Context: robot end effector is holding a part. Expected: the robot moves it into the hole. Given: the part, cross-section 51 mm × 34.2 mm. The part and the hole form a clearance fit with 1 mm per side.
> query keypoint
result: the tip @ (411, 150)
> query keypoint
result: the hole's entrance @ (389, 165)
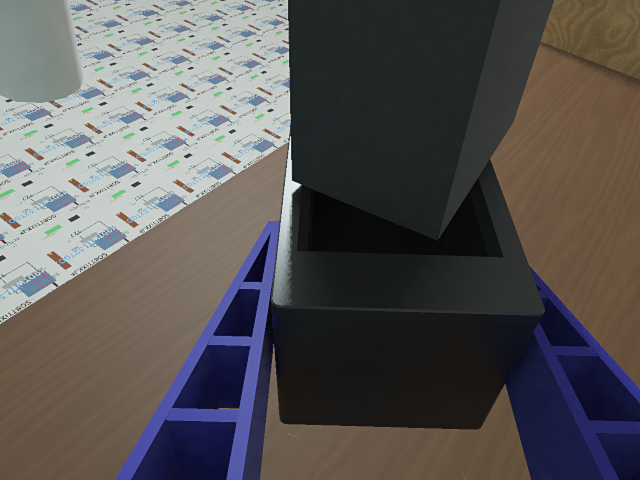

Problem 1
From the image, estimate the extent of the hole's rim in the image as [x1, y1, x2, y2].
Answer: [307, 104, 491, 249]
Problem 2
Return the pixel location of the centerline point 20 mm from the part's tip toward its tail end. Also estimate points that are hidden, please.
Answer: (425, 71)
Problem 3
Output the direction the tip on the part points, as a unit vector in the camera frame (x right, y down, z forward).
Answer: [-0.02, 0.71, 0.71]
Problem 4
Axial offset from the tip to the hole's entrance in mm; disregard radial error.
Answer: 2 mm
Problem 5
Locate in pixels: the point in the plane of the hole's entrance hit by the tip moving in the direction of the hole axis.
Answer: (410, 155)
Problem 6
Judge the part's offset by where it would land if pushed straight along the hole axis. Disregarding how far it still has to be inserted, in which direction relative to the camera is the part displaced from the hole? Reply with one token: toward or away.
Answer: away
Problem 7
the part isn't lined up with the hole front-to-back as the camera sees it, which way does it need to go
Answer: forward, toward the camera
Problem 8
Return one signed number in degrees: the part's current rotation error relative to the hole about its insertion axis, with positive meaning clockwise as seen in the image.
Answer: 30.3
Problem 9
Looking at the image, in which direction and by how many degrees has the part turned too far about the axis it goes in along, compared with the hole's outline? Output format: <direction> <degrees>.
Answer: clockwise 30.3
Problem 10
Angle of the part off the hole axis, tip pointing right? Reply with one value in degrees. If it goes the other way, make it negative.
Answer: 0.0
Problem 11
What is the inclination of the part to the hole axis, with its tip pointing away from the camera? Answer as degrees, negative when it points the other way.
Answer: 0.0
